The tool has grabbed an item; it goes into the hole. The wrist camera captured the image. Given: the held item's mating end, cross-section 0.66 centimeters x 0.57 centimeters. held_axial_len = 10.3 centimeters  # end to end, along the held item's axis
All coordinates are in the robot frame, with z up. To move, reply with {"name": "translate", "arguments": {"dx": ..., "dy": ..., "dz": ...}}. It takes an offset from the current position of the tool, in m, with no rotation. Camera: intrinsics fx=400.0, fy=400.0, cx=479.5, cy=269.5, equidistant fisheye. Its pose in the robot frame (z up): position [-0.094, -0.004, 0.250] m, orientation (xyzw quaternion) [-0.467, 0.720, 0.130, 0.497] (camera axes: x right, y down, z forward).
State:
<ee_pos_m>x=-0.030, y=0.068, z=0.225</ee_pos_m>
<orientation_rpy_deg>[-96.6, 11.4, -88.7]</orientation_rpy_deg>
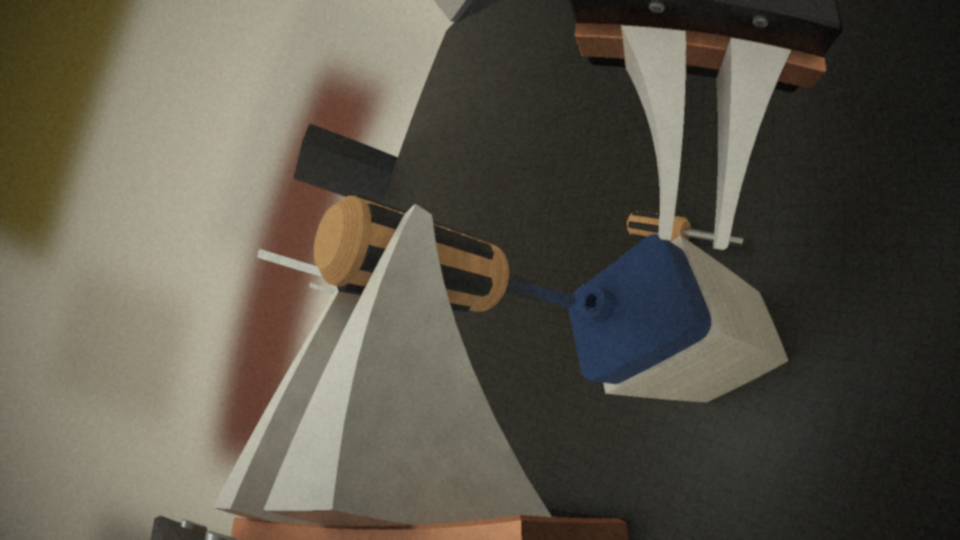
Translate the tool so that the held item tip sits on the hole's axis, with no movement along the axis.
{"name": "translate", "arguments": {"dx": 0.002, "dy": -0.001, "dz": 0.000}}
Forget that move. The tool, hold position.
{"name": "translate", "arguments": {"dx": 0.000, "dy": 0.000, "dz": 0.000}}
